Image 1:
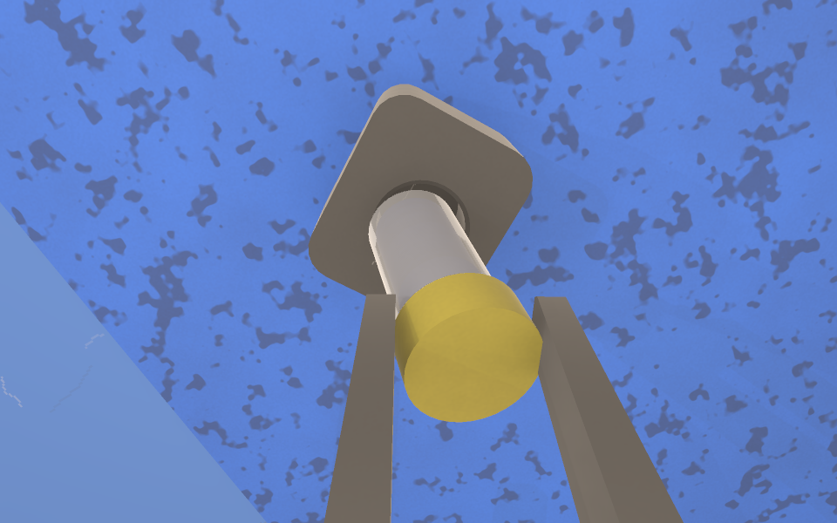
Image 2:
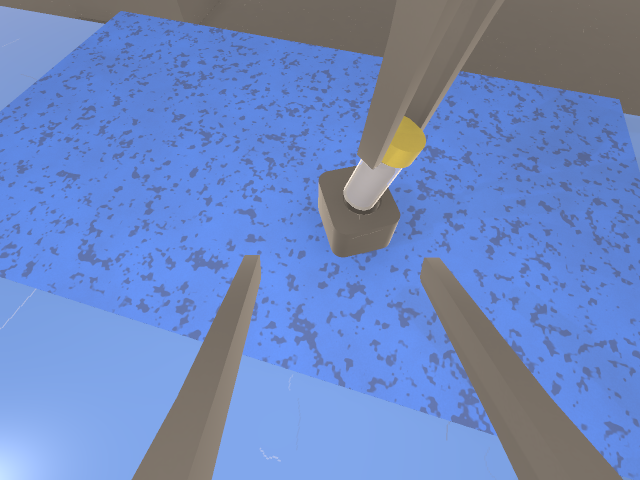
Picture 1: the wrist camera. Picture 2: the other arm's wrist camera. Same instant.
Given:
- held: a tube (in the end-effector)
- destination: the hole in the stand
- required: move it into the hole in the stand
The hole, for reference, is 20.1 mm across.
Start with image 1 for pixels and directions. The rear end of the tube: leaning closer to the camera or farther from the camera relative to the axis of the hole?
Farther

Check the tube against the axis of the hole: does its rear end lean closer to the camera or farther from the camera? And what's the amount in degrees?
Farther, 12°

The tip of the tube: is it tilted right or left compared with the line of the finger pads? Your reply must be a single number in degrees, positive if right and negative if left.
-12

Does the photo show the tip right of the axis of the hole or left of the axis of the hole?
Left

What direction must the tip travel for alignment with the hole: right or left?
Right

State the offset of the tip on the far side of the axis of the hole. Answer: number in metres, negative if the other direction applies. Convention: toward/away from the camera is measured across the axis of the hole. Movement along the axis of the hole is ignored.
-0.001

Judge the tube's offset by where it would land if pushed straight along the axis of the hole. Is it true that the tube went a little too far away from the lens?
No
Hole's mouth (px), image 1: (420, 228)
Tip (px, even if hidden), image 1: (411, 228)
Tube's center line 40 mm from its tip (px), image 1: (461, 338)
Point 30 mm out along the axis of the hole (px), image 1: (425, 276)
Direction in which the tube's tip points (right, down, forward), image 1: [-0.22, -0.50, 0.84]
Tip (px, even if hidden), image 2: (358, 196)
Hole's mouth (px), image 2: (362, 199)
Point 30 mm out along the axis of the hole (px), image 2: (370, 161)
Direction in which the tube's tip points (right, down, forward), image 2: [-0.29, 0.47, 0.83]
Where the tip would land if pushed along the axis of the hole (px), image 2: (358, 200)
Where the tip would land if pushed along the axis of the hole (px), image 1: (410, 224)
